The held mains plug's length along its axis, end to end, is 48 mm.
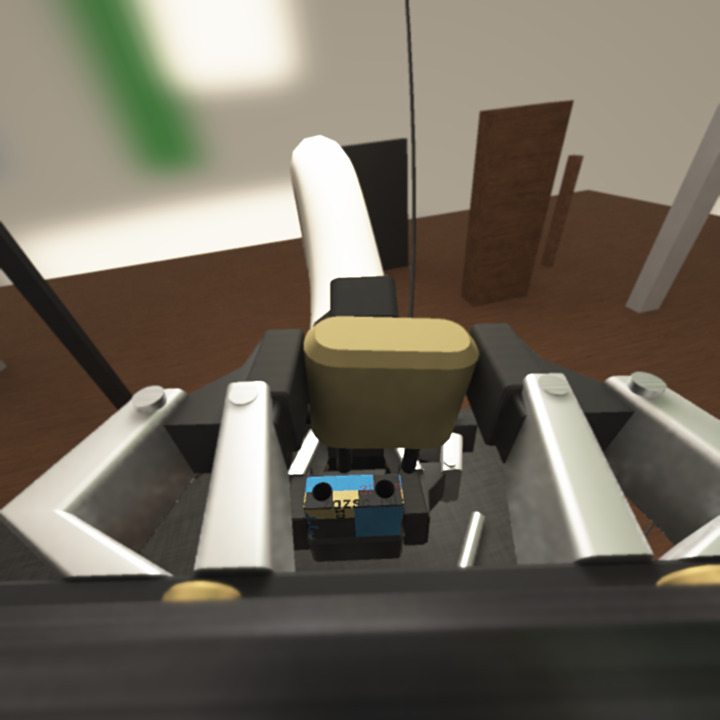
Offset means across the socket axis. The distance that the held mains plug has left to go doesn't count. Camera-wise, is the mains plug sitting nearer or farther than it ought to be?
farther
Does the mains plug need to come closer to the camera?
Yes.
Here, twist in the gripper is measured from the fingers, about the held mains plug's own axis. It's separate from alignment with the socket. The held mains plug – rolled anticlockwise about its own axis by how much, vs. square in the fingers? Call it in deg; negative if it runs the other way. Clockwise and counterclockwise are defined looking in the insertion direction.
0.0
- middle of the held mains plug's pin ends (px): (376, 468)
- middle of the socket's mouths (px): (353, 490)
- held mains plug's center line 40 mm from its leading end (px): (388, 363)
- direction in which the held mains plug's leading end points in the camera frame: [-0.04, 0.78, 0.62]
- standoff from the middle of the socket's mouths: 6.7 mm
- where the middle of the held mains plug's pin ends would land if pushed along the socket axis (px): (376, 480)
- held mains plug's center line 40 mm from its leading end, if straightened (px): (377, 364)
